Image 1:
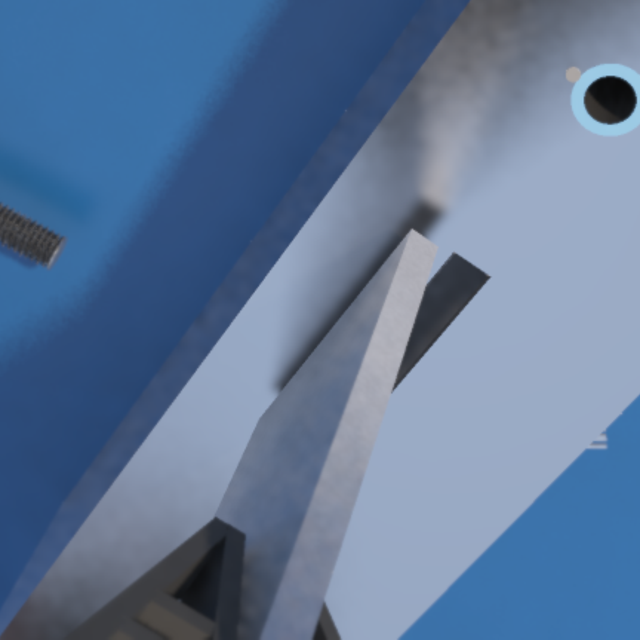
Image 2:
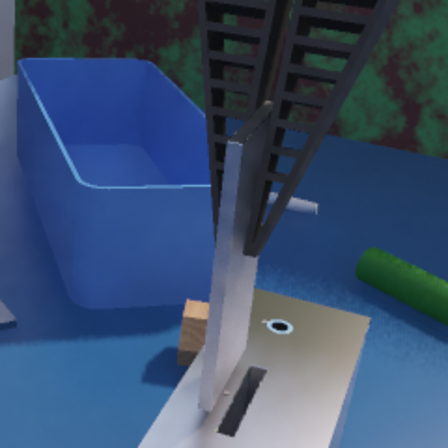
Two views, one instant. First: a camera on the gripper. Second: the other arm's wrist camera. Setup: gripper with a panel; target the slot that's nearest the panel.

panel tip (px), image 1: x=344, y=336
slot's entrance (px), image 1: x=387, y=365
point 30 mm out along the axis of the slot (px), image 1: x=350, y=494
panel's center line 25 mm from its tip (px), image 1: x=301, y=442
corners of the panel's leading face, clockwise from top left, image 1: x=412, y=227, x=438, y=246, x=283, y=434, x=259, y=418
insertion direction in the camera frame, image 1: [0.14, -0.45, 0.88]
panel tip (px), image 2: x=223, y=376
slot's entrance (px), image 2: x=243, y=398
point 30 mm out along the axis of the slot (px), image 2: x=255, y=325
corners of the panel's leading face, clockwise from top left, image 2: x=234, y=344, x=245, y=347, x=210, y=412, x=197, y=408
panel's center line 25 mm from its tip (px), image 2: x=230, y=316
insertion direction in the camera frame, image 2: [-0.07, 0.88, 0.47]
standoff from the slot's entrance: 4 mm
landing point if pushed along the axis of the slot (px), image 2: x=221, y=386
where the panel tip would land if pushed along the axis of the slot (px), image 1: x=350, y=320
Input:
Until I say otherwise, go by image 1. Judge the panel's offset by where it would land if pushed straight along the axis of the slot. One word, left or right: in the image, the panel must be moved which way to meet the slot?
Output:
right
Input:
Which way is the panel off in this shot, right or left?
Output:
It's off to the left.
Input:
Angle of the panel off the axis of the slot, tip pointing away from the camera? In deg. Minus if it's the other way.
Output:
-1
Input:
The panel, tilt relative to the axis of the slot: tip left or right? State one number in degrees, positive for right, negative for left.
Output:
2
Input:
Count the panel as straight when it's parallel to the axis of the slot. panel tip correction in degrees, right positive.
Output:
-2
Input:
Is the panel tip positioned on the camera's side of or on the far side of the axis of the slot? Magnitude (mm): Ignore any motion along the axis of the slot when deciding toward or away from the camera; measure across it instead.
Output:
6 mm to the camera's side
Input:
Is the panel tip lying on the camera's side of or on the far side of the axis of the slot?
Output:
camera's side
